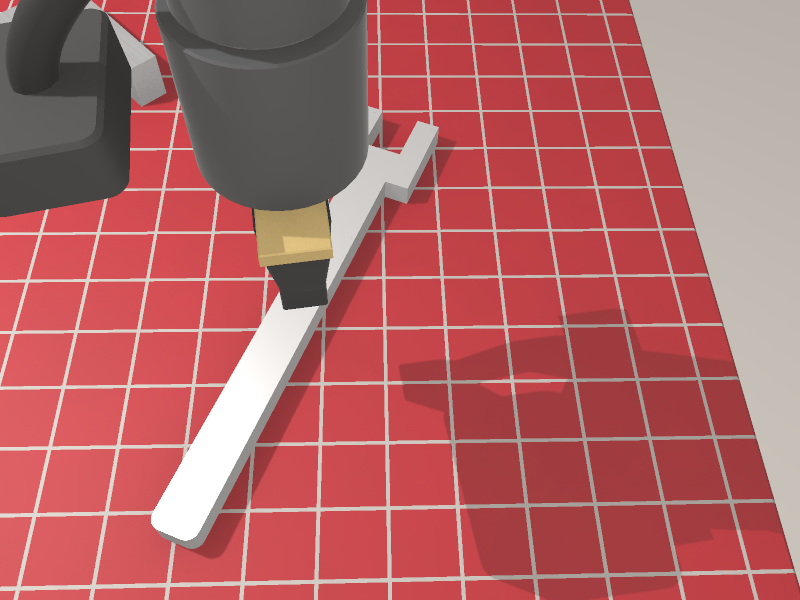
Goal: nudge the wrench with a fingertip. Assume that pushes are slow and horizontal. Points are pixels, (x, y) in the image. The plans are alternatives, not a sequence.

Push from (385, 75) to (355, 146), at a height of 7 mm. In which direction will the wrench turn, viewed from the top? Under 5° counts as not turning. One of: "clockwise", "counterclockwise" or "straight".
straight

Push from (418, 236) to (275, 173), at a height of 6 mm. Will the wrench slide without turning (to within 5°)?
No.

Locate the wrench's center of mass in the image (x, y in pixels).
(315, 277)

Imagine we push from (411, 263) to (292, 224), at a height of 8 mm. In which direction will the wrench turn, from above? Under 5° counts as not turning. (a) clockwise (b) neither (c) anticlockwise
c

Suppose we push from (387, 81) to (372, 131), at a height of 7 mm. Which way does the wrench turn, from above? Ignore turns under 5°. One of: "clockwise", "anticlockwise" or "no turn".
no turn

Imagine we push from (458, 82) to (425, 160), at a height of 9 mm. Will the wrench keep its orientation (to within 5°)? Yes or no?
Yes

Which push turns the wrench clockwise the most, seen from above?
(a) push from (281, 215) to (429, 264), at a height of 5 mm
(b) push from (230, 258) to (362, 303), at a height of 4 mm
(a)
